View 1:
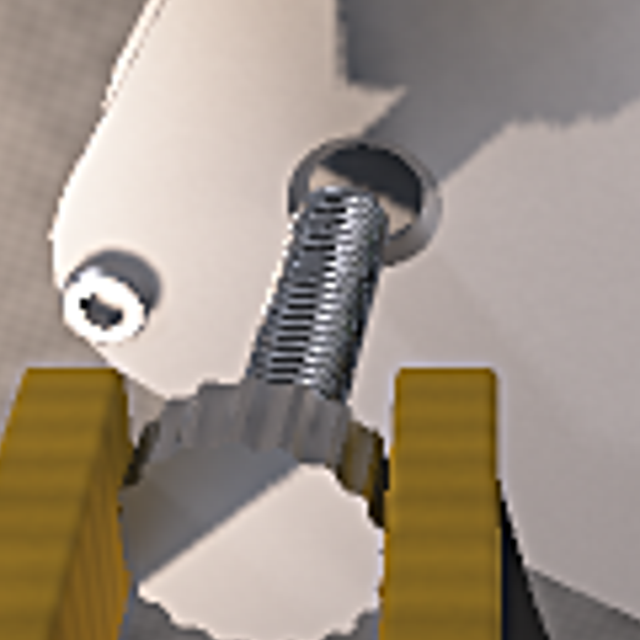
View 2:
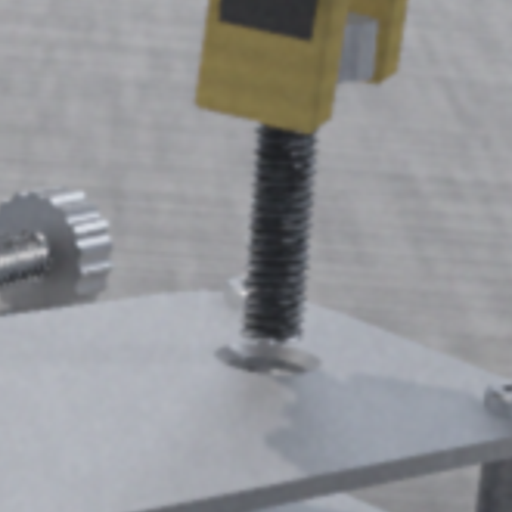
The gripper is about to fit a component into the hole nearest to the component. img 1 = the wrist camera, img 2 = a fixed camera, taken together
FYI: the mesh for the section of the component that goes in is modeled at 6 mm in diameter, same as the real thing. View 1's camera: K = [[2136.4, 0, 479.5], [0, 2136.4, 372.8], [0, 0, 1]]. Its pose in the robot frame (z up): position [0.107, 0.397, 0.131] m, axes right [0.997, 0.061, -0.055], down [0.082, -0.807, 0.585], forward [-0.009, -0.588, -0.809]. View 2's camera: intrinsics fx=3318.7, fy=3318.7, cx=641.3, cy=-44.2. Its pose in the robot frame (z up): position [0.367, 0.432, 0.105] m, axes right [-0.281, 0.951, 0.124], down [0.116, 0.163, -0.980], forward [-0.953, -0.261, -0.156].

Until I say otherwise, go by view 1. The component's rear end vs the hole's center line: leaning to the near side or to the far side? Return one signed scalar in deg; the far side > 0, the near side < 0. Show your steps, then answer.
Leading end at (343, 222)
20 mm back along its center line: (283, 432)
If it were straight, that would be at (303, 419)
The difference has a component of 17.8 px to the far side
At about 14.66 px/mm, that's 17.8 / 14.66 = 1.2 mm
Its rear end leans asin(1.2 / 20) = 3° that way, so its leading end points to the near side
Final answer: 3
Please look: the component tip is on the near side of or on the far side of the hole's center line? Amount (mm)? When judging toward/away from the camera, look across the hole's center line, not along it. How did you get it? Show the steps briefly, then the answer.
View 1: leading end at (343, 222), hole at (364, 203)
View 2: leading end at (270, 337), hole at (268, 358)
Let g be the gap along the axis, d the offset away from view 1's camera, and s the offset to the right in view 1
s ≈ -1.1 mm
In view 1 it looks 1.3 mm out along the axis: 0.53 g + 0.85 d + 0.01 s = 1.3
In view 2 it looks 1.9 mm out along the axis: 0.96 g + 0.14 d - 0.25 s = 1.9
Solving: g = 1.6 mm, d = 0.5 mm
Final answer: far side, 0.5 mm
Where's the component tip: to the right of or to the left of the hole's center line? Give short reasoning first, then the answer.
Leading end at (343, 222), hole at (364, 203)
Gap along the axis ≈ 1.7 mm
Pushed straight in, it lands at (346, 207)
Its miss has a component of 17.1 px left
Scale that way ≈ 16.25 px/mm
Offset = 17.1 / 16.25 = 1.1 mm
Final answer: left
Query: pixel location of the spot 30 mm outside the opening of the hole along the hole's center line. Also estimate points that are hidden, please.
(305, 514)
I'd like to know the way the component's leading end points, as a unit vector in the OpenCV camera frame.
[0.11, -0.62, 0.77]
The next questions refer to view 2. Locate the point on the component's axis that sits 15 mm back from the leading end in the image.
(284, 172)
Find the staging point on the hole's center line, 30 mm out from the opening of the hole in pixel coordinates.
(304, 31)
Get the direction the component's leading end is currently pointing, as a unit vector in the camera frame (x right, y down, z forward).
[-0.09, 0.99, 0.09]
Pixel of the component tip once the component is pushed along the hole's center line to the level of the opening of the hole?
(268, 354)
